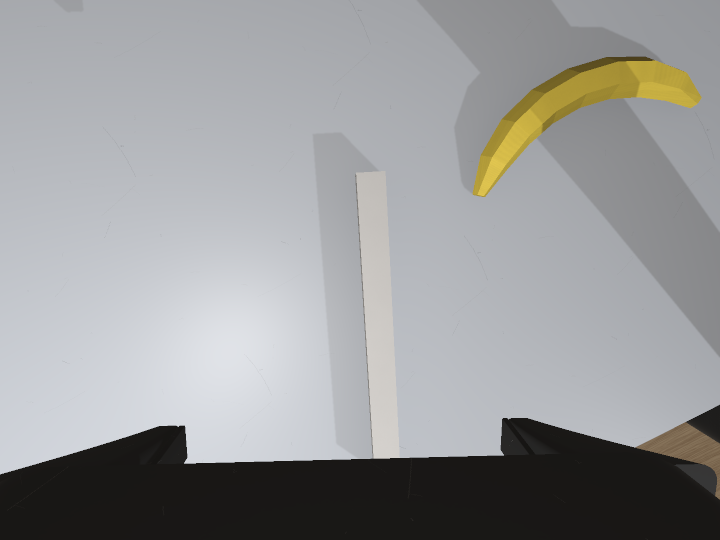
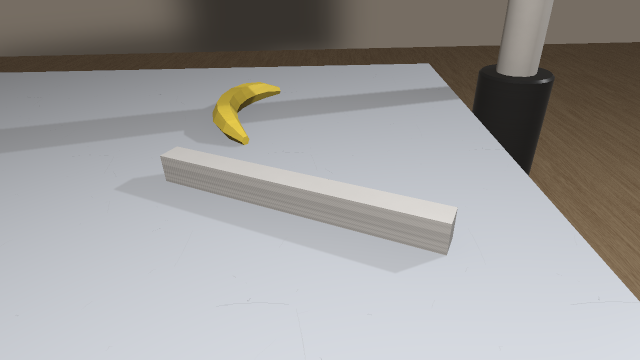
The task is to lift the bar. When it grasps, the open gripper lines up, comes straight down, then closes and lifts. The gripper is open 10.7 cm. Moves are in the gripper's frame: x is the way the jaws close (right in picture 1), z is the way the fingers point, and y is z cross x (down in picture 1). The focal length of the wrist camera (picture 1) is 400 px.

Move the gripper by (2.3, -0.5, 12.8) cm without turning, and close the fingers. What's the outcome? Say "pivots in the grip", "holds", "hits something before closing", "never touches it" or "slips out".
never touches it

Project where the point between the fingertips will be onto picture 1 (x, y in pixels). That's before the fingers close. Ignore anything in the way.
(380, 319)
